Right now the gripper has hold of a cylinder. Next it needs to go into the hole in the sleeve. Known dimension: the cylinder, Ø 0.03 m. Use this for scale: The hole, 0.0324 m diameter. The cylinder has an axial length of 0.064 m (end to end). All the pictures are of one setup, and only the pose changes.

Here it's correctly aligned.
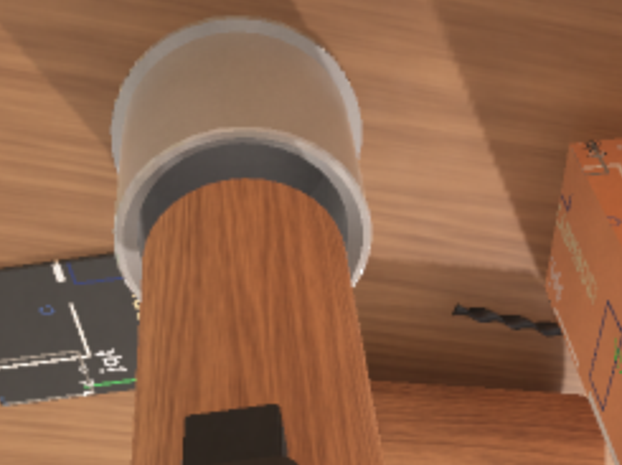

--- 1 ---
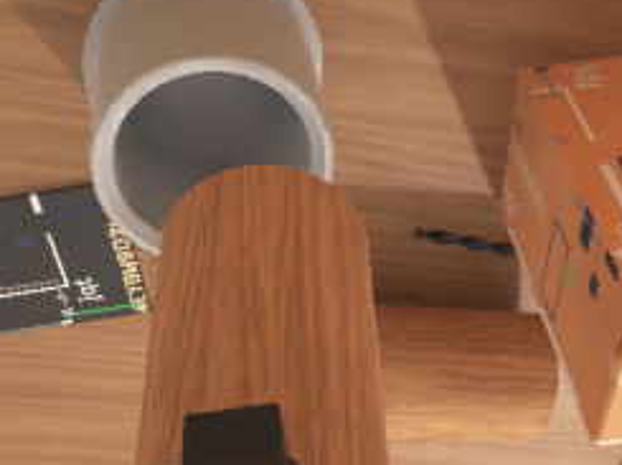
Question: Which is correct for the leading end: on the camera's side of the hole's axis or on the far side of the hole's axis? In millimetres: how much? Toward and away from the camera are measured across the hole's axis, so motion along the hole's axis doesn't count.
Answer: camera's side, 0.5 mm

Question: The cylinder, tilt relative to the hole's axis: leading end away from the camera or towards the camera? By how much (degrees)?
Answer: away, 1 deg
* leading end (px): [264, 253]
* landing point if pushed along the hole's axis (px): [251, 164]
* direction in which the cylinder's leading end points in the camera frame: [0.01, -0.77, 0.64]

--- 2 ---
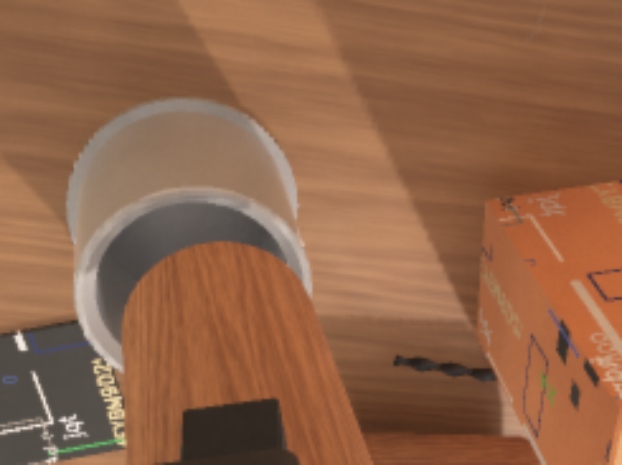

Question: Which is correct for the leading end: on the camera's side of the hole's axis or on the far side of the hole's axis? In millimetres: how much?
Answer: camera's side, 0.3 mm

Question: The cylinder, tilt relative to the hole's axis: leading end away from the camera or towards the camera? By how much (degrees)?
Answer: away, 5 deg
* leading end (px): [219, 332]
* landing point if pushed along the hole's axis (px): [213, 294]
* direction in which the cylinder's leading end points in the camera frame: [-0.13, -0.59, 0.80]

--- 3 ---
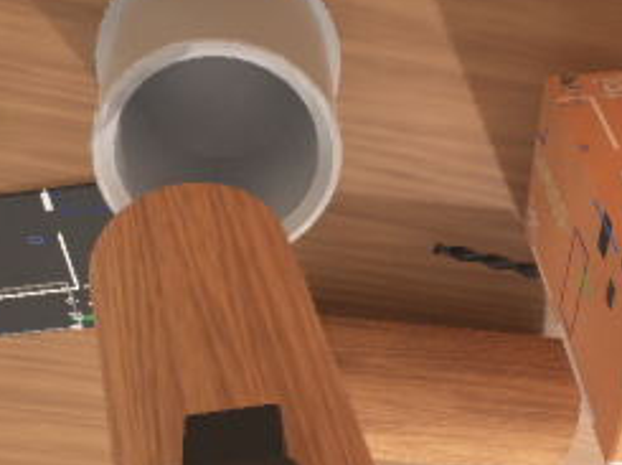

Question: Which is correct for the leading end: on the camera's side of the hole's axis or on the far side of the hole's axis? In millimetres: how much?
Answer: far side, 6.4 mm

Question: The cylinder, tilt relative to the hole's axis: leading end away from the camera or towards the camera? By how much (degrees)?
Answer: away, 1 deg
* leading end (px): [191, 272]
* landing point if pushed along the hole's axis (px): [195, 197]
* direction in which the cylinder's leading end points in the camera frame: [-0.20, -0.72, 0.66]

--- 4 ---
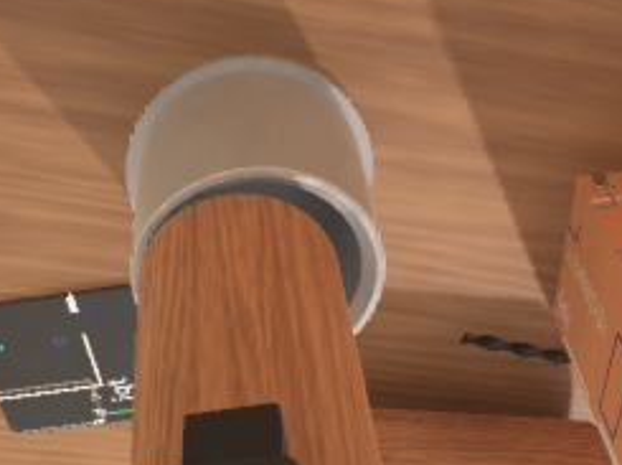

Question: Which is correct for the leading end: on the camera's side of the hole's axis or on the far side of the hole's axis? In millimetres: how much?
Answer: camera's side, 2.0 mm

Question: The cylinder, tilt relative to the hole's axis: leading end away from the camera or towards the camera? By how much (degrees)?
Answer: away, 2 deg
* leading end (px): [239, 283]
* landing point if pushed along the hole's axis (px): [239, 272]
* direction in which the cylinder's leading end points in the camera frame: [-0.07, -0.71, 0.70]
